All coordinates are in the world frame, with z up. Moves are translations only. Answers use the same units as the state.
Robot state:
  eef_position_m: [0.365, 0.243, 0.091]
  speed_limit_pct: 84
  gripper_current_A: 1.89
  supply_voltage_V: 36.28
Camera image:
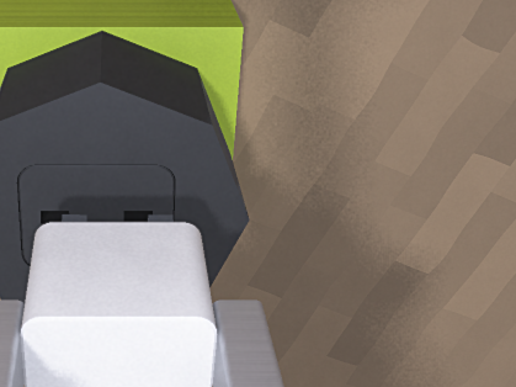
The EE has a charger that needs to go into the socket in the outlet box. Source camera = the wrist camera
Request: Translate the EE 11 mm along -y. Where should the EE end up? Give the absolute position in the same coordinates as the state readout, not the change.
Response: [0.365, 0.232, 0.091]
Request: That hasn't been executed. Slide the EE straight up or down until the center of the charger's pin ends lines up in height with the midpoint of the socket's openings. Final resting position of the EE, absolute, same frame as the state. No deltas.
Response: [0.365, 0.243, 0.087]
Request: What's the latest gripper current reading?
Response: 1.89 A
